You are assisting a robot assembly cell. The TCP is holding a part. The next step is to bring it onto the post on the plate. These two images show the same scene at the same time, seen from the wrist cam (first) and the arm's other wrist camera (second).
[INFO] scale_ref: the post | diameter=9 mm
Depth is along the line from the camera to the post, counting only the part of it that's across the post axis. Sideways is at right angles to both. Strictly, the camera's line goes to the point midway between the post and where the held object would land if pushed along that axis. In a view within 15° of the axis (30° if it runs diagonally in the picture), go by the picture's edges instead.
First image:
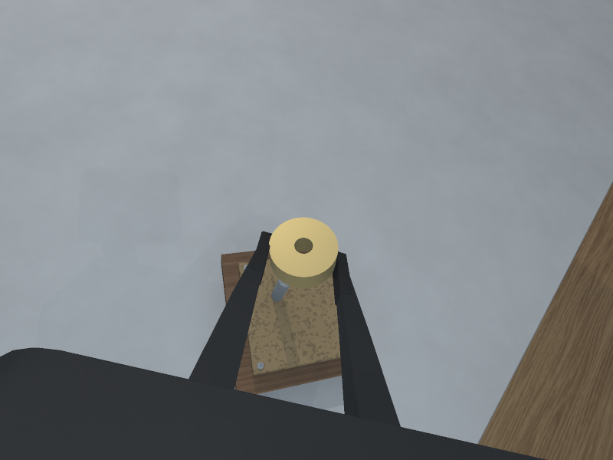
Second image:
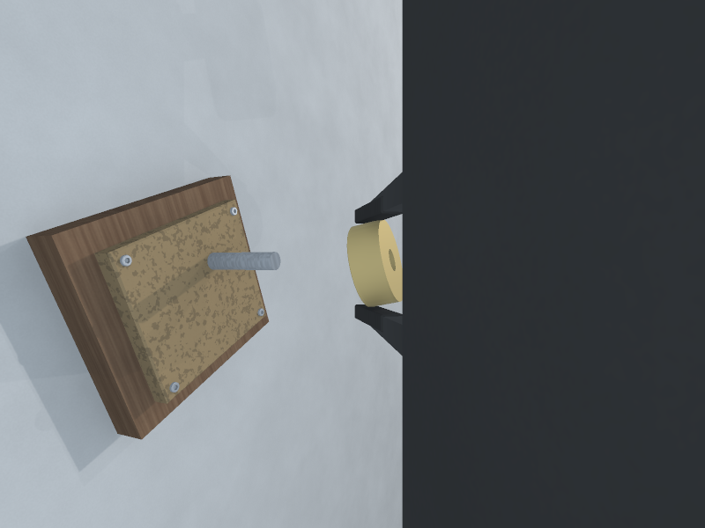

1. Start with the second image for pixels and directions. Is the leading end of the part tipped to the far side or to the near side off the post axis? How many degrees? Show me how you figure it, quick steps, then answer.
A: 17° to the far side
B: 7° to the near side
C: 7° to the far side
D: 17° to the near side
If it were straight, the part would be seen about 67° from end-on
It's seen about 74° from end-on
Its back end leans 74 - 67 = 7° to the far side, so its leading end points to the near side
So: B

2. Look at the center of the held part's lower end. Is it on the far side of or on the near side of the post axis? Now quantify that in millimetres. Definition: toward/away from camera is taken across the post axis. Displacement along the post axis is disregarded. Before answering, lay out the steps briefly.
The second image: leading end at (362,266), post at (275,261)
The first image: leading end at (303,258), post at (285,280)
Let g be the gap along the axis, d the offset away from the second image's camera, and s the offset downward in the second image
s ≈ 2.6 mm
In the second image it looks 38.0 mm out along the axis: 0.82 g + 0.57 d = 38.0
In the first image it looks 15.4 mm out along the axis: 0.34 g + 0.91 d + 0.24 s = 15.4
Solving: g = 47.4 mm, d = -1.5 mm
So: near side, 1.5 mm

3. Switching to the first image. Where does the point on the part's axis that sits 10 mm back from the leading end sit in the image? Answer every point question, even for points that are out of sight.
(303,249)

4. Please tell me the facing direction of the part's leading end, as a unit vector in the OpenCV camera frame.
[-0.03, 0.56, 0.83]

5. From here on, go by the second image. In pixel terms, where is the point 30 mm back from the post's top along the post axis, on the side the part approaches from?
(329,260)

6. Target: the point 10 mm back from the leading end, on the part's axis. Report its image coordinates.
(383,261)

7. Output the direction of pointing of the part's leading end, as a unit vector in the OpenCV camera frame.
[-0.93, 0.21, 0.30]

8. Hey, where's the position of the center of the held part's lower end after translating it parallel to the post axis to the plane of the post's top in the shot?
(274,266)

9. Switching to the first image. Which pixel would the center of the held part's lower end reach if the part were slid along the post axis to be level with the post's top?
(288,283)

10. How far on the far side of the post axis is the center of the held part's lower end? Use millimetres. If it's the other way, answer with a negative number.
-0.4
